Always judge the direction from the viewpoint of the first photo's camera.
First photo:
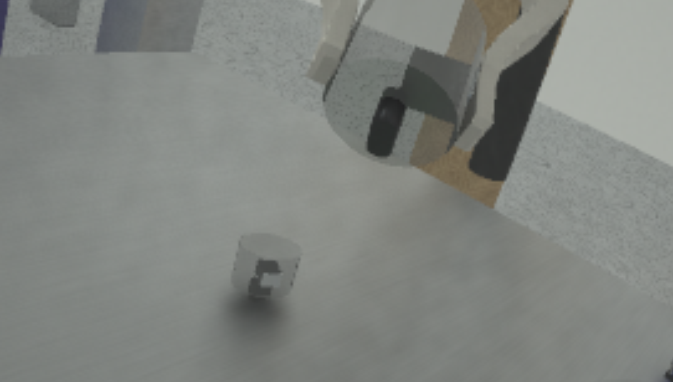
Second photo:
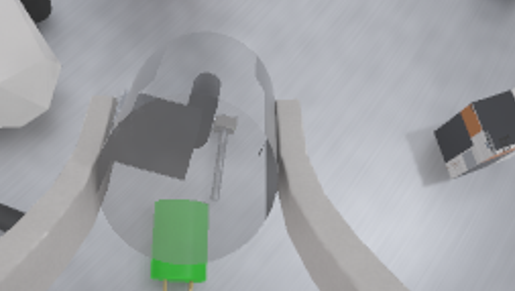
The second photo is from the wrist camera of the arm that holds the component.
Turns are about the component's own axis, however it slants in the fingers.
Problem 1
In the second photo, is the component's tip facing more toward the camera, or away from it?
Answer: Away

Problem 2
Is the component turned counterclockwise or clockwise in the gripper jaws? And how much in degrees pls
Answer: Counterclockwise, 14 degrees
